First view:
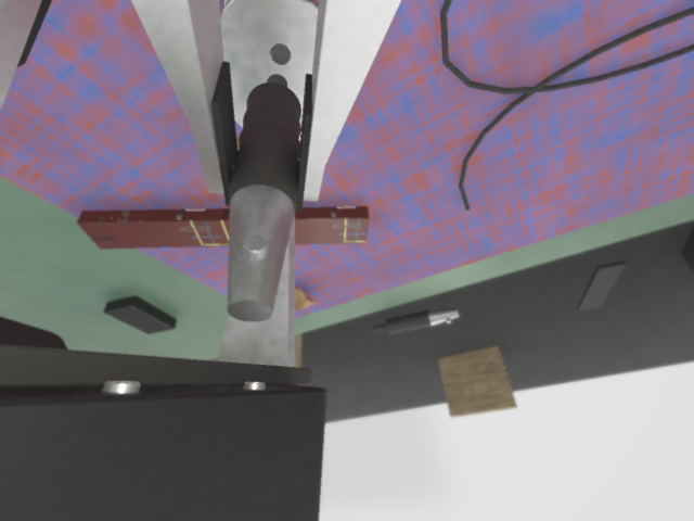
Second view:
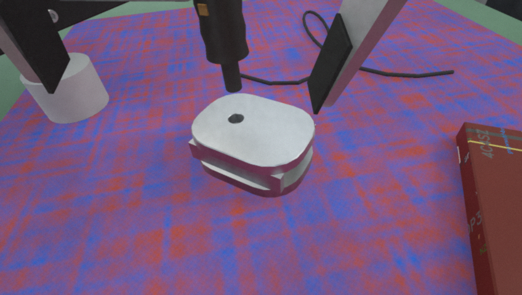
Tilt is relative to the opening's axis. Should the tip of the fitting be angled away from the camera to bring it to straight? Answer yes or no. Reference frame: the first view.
no
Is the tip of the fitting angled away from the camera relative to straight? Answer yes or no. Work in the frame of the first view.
yes
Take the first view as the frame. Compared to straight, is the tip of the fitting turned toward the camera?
No
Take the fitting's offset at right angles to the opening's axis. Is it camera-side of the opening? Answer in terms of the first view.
No.
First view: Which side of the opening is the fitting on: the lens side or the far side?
the far side
